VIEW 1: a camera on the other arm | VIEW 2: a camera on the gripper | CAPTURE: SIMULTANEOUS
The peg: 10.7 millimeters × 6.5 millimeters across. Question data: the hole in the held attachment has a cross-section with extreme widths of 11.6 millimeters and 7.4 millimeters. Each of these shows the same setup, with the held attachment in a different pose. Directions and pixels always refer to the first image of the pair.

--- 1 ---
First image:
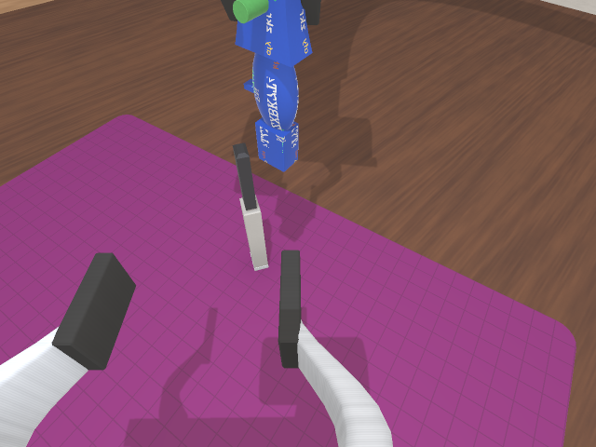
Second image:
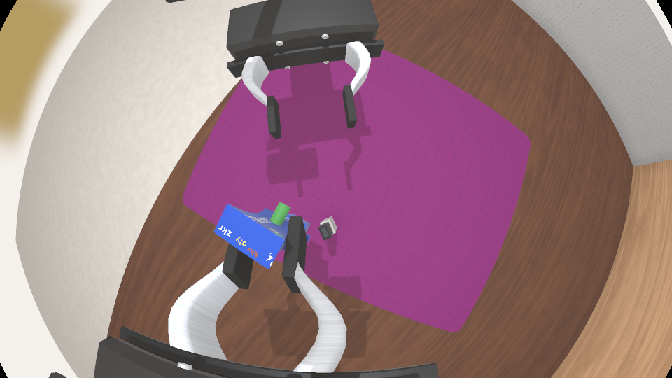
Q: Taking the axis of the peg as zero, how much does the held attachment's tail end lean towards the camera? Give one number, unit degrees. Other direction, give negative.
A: +2
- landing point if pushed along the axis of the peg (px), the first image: (278, 159)
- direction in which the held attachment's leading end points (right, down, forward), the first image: [-0.01, 0.59, 0.81]

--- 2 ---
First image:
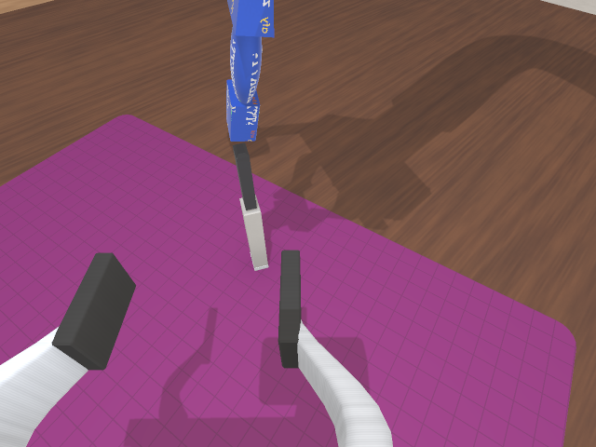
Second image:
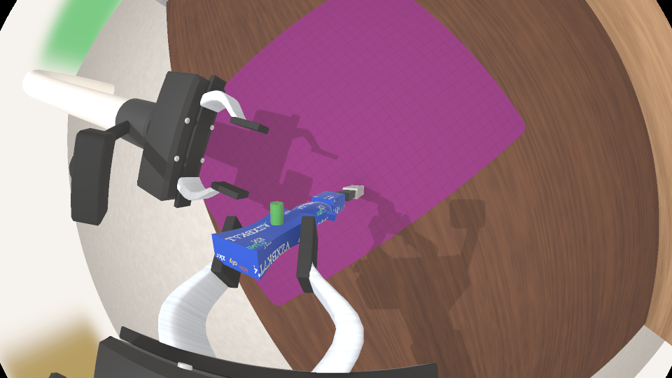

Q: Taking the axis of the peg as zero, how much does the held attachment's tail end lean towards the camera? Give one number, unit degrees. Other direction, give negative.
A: +10
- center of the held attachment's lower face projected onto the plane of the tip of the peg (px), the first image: (244, 151)
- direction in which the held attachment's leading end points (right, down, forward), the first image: [-0.20, 0.49, 0.85]

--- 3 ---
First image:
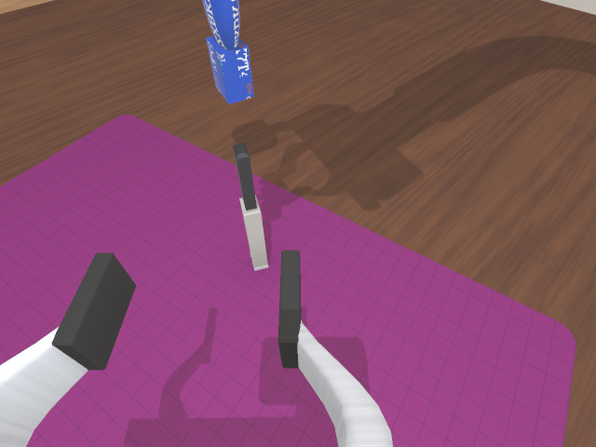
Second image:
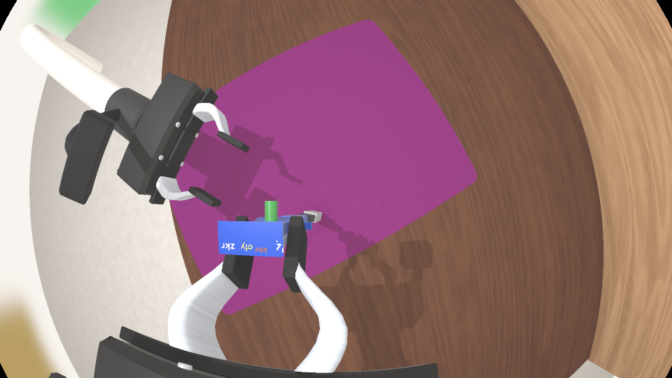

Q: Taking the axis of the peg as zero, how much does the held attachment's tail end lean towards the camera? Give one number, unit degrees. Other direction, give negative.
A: 0
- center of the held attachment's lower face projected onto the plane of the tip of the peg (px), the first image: (243, 147)
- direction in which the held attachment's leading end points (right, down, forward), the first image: [0.00, 0.61, 0.79]
